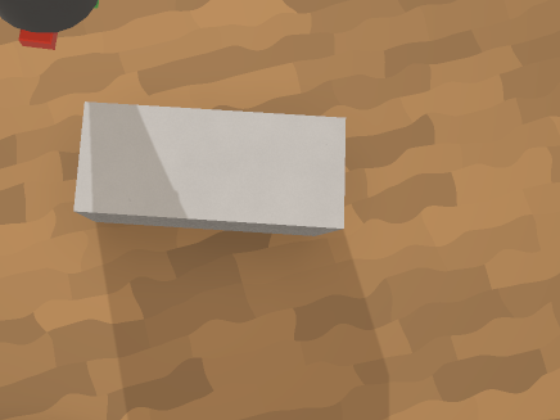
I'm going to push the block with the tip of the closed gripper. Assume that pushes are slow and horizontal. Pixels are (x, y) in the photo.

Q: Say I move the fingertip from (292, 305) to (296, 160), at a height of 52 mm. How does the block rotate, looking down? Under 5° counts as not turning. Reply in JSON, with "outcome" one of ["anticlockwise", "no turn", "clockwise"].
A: {"outcome": "anticlockwise"}

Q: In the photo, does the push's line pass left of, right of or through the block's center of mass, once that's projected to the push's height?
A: Right of it

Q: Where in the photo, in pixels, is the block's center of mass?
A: (209, 174)

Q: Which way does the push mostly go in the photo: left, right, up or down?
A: up
